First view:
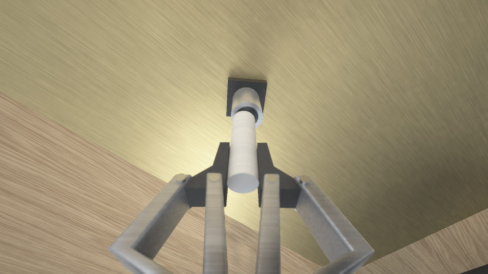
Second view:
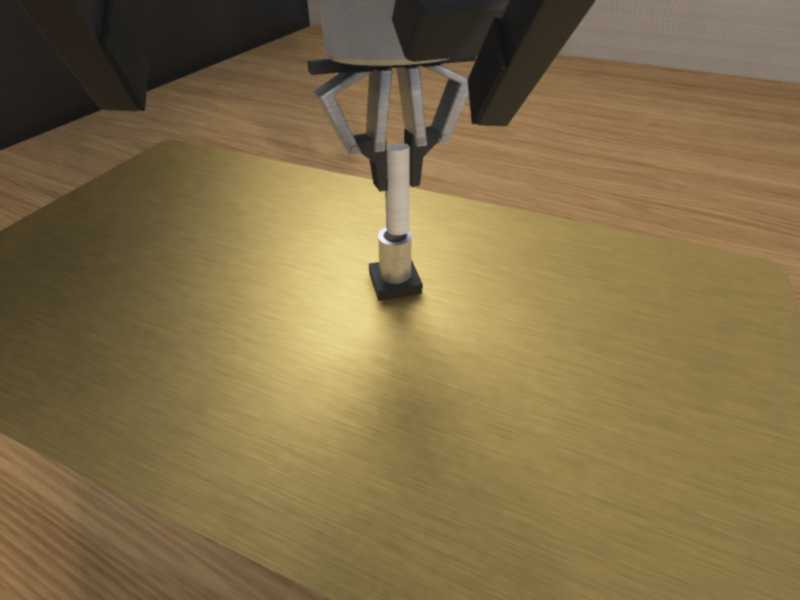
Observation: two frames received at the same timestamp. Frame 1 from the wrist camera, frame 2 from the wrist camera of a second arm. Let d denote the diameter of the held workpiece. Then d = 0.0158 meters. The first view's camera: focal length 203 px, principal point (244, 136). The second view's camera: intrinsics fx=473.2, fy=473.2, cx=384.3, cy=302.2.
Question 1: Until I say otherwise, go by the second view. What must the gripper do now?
Tilt the held workpiece's tail end 8° to the near side, pivoting on its leading end. Move the held workpiece 2 mm left and 2 mm to the near side. Then push it straight in.

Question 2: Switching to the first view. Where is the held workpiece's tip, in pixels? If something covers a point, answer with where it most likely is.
(243, 120)

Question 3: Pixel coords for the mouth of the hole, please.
(246, 117)

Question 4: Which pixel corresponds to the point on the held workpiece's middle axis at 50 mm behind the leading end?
(243, 174)

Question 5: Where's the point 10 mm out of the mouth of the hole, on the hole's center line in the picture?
(247, 123)

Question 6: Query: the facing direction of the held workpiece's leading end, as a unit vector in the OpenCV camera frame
[0.01, -0.62, 0.78]

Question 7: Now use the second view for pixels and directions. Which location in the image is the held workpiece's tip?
(397, 229)

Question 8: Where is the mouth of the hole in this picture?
(395, 235)

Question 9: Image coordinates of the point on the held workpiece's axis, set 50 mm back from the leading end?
(396, 156)

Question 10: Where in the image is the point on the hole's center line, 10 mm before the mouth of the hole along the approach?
(395, 222)

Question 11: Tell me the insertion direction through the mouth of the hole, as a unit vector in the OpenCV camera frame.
[0.01, 0.74, 0.68]

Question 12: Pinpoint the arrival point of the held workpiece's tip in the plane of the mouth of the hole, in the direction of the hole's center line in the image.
(397, 233)

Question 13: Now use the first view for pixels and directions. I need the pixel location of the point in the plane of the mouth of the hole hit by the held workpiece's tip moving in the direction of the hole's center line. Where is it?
(243, 118)

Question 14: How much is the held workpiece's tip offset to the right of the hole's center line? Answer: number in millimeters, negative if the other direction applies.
-2
